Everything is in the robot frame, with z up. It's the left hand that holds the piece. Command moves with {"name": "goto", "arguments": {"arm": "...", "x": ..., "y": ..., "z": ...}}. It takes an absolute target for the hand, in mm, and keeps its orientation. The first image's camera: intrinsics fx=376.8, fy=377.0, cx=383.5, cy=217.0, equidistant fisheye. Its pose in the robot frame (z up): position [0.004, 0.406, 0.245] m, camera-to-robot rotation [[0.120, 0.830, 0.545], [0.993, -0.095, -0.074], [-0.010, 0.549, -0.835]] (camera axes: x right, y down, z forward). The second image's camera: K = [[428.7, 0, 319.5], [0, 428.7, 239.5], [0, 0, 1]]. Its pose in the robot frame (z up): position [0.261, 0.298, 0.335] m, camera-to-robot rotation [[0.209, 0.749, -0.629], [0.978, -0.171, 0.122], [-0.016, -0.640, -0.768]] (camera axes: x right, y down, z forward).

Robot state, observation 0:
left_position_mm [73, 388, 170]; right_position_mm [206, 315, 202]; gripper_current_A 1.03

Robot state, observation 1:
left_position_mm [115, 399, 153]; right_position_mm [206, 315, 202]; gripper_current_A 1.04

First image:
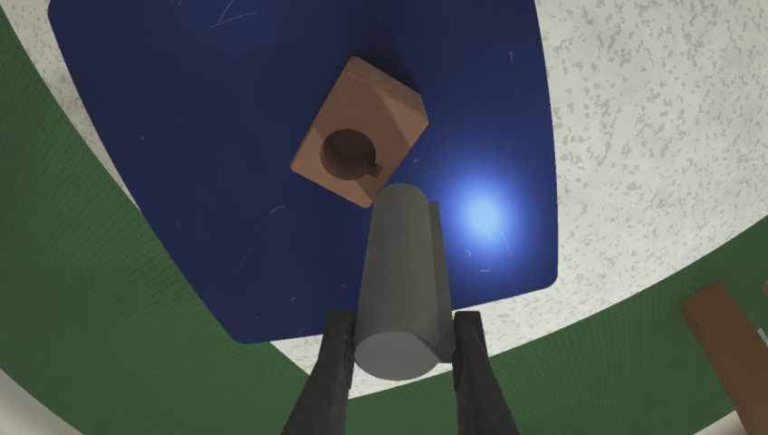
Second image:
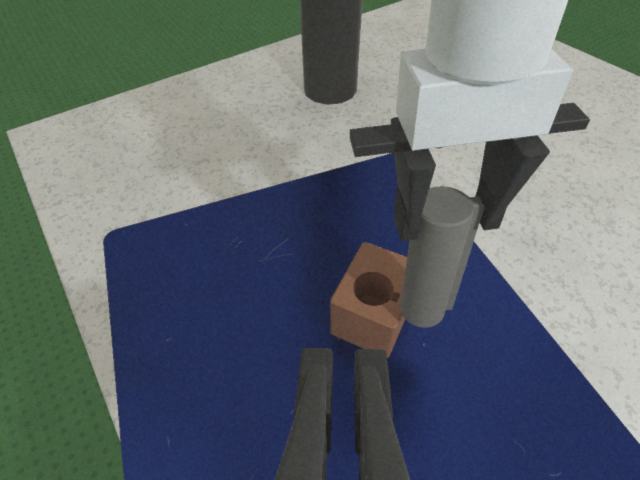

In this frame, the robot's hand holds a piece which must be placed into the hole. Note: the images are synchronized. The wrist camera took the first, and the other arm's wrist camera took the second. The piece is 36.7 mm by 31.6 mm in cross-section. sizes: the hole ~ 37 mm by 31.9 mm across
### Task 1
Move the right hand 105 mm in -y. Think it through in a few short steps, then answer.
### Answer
Now at [206, 315, 202]
Move by [0, -105, 0]
x: 206 + 0 = 206
y: 315 - 105 = 210
z: 202 + 0 = 202
Answer: {"name": "goto", "arguments": {"arm": "right", "x": 206, "y": 210, "z": 202}}
